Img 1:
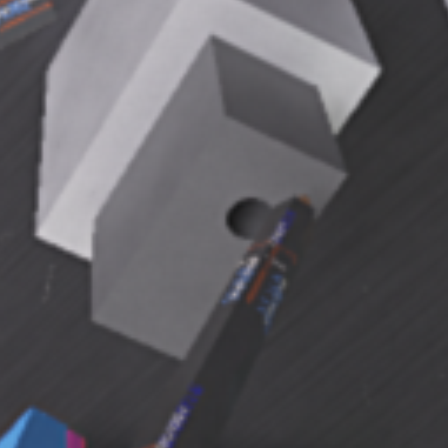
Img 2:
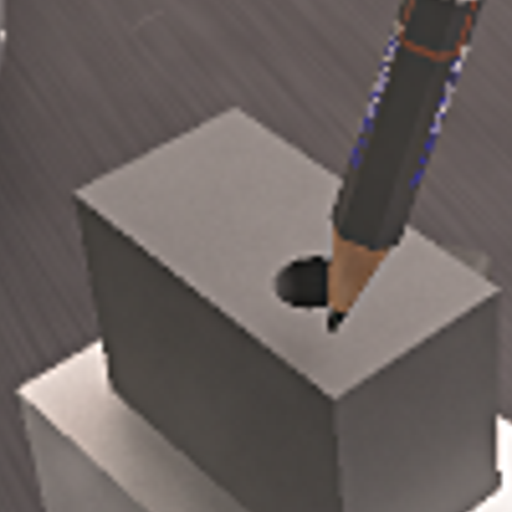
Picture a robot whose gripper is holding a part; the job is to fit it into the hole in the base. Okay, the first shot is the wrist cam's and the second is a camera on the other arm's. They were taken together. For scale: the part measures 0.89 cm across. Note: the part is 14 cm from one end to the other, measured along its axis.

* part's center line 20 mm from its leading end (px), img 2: (379, 188)
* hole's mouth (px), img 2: (312, 282)
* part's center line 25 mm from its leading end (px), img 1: (284, 237)
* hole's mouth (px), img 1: (250, 218)
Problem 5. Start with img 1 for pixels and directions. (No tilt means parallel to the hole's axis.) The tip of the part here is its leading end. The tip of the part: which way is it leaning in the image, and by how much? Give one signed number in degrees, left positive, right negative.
-13°
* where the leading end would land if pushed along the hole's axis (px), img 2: (333, 347)
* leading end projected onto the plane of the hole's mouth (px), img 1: (304, 188)
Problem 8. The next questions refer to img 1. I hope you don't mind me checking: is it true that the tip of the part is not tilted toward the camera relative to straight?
Yes
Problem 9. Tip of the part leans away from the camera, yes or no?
Yes
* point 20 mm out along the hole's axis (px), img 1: (261, 277)
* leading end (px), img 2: (331, 329)
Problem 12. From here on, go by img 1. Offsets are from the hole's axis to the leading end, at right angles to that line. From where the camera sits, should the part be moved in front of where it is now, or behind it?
behind
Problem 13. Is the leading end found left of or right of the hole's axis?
right
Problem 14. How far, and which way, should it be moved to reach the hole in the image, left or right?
11.5 mm left
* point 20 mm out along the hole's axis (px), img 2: (301, 158)
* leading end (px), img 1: (306, 196)
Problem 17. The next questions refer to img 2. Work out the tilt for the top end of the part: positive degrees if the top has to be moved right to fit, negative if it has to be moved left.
-20°
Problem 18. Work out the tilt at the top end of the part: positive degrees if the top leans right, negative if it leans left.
+20°
